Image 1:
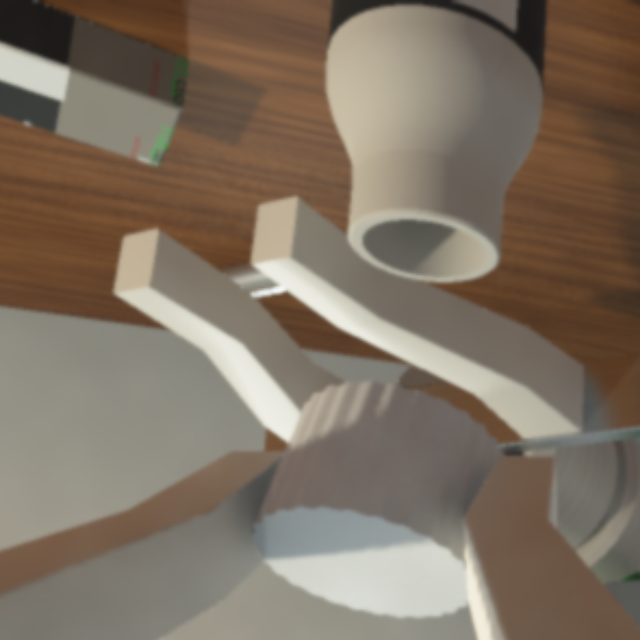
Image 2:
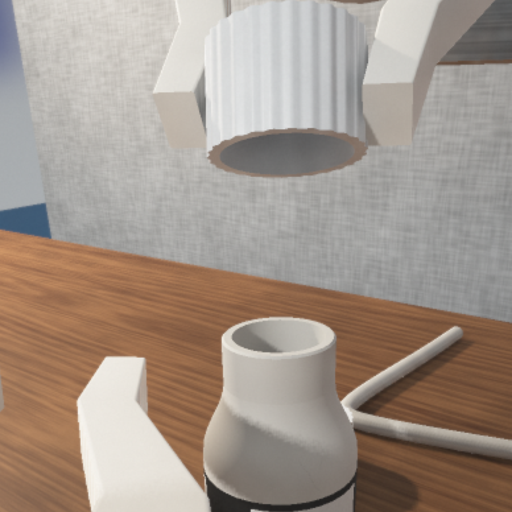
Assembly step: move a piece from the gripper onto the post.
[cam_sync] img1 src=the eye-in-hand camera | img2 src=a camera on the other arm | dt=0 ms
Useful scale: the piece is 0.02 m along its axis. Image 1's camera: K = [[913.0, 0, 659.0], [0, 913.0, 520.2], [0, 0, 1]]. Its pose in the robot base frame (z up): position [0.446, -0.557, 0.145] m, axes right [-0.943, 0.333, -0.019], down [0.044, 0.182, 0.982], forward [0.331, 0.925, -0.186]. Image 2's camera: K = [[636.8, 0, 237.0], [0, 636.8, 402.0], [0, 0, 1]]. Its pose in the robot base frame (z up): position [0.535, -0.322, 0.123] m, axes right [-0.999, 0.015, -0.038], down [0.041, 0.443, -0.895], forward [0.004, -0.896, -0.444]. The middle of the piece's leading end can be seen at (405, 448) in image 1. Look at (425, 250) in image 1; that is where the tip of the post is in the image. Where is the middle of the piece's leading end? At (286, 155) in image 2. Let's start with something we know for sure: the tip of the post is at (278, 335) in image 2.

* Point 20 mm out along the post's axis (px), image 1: (416, 371)
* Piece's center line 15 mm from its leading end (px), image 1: (376, 536)
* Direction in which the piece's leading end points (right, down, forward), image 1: [0.12, -0.84, 0.53]
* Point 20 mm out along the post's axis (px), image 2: (277, 235)
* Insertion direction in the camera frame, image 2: [0.04, 0.90, 0.44]
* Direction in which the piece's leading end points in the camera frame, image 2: [0.02, 1.00, 0.08]
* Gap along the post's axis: 33.6 mm
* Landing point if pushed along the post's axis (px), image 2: (287, 327)
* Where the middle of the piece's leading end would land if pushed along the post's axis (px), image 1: (421, 235)
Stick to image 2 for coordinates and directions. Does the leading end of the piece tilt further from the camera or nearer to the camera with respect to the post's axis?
Nearer
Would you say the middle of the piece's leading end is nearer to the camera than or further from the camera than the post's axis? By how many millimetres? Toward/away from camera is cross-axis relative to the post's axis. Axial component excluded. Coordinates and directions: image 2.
Further, 4.6 mm
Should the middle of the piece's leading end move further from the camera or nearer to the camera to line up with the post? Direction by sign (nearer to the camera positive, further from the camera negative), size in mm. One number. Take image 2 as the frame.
4.6
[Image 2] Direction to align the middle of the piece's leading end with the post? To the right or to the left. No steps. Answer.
Left
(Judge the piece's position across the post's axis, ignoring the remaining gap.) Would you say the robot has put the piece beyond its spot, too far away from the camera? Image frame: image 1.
No
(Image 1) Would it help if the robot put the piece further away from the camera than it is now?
Yes
